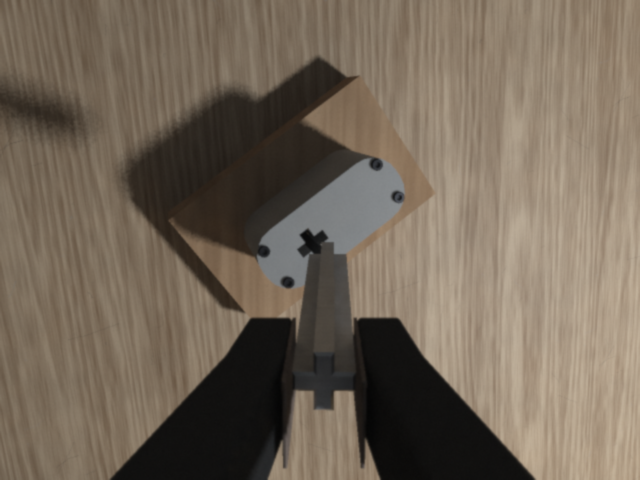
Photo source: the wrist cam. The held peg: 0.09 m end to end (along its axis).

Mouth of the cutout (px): (312, 243)
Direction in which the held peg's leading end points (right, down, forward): [0.01, -0.25, 0.97]
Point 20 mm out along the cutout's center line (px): (325, 255)
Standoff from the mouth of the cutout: 38.8 mm
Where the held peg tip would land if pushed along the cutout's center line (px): (303, 235)
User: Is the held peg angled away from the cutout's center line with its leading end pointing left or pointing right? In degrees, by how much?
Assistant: Right, 15°
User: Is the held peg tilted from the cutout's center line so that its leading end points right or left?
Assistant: Right
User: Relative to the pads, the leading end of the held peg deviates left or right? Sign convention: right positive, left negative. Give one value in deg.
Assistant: 1
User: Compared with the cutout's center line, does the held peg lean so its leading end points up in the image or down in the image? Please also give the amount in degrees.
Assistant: Up, 1°
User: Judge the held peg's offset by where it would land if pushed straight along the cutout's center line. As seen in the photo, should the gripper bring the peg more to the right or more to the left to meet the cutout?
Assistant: It should bring it more to the right.
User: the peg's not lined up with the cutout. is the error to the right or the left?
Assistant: to the left
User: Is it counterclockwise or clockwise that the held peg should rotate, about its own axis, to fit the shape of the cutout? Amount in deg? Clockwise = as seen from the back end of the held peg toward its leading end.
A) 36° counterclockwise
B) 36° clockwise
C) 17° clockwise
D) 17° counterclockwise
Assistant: A
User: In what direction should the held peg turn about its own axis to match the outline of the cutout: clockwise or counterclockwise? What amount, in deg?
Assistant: Counterclockwise, 36°
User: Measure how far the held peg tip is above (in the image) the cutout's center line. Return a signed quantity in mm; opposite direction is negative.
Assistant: 3.7
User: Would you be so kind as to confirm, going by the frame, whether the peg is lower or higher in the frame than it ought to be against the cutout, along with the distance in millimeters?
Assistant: Higher, 3.7 mm
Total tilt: 15°
